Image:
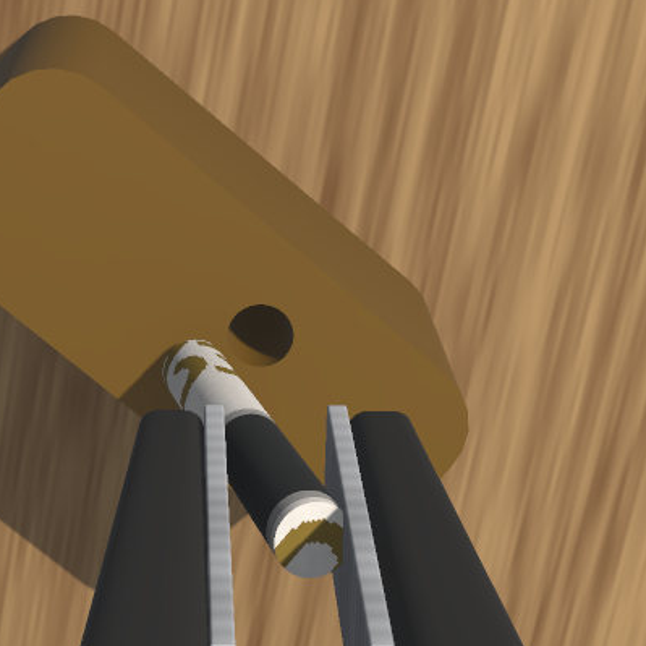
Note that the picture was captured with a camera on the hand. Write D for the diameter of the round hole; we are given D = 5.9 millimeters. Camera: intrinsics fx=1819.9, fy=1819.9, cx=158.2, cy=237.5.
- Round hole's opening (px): (260, 335)
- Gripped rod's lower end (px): (193, 369)
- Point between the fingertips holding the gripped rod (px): (273, 460)
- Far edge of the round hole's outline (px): (262, 366)
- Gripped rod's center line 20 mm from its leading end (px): (248, 447)
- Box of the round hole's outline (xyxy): [227, 304, 293, 366]
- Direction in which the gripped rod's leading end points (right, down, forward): [-0.20, -0.23, 0.95]
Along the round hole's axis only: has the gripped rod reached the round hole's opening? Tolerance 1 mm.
Yes
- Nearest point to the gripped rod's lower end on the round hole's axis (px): (260, 338)
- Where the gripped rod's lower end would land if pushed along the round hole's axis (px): (193, 366)
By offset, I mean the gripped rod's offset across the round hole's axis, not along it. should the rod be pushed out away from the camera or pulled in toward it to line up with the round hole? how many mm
pulled in toward the camera, 2.5 mm
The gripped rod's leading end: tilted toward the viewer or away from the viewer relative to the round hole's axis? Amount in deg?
Away, 2°
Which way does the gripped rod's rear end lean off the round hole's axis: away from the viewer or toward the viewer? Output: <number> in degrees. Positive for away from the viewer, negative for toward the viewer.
-2
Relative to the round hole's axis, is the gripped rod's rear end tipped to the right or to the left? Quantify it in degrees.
Right, 12°
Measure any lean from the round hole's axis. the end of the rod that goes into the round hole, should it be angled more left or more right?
right
